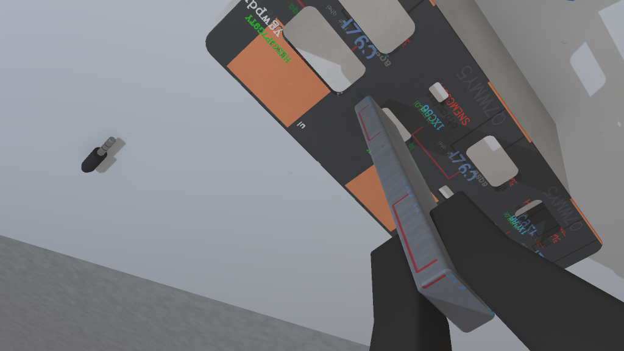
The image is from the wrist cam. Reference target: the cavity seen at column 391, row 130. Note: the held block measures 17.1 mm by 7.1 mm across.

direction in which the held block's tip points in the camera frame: [-0.04, -0.50, 0.86]
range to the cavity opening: 16.7 cm
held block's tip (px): (375, 117)
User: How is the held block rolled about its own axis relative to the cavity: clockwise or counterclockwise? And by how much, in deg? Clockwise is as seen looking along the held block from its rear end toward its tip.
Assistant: 0°
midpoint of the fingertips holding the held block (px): (427, 238)
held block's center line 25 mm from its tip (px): (389, 148)
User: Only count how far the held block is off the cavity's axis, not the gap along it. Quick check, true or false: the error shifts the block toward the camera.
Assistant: True
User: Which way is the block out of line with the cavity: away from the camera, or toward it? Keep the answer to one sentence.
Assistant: It is out of line toward the camera.
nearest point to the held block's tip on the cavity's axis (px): (393, 136)
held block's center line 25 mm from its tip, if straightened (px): (384, 149)
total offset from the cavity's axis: 10.4 mm
